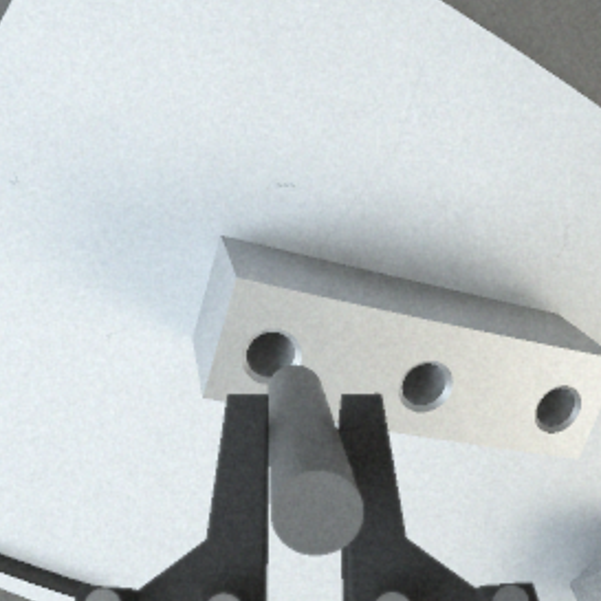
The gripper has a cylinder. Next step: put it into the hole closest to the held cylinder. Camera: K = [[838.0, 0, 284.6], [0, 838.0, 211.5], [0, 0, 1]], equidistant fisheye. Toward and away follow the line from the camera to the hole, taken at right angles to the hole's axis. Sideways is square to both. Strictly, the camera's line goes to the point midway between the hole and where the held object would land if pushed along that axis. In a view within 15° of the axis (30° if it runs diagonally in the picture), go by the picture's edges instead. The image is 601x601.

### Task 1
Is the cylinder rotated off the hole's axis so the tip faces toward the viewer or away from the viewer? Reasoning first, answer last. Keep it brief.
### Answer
If it were straight, the cylinder would be seen about 28° from end-on
It's seen about 13° from end-on
Its rear end leans 28 - 13 = 15° toward the viewer, so its tip points away from the viewer
Final answer: Away
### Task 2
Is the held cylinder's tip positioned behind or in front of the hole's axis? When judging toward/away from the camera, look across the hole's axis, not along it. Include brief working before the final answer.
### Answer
Tip at [294, 391], hole at [271, 357]
Gap along the axis ≈ 24.7 mm
Pushed straight in, it lands at [274, 343]
Its miss has a component of 12.1 px toward the viewer
Scale that way ≈ 4.2 px/mm
Offset = 12.1 / 4.2 = 2.9 mm
Final answer: In front
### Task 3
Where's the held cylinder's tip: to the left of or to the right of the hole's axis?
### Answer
Right
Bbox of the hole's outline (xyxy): [247, 334, 296, 379]
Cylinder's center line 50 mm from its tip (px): [309, 473]
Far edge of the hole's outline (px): [280, 377]
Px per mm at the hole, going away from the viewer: 4.2
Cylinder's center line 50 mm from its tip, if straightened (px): [361, 545]
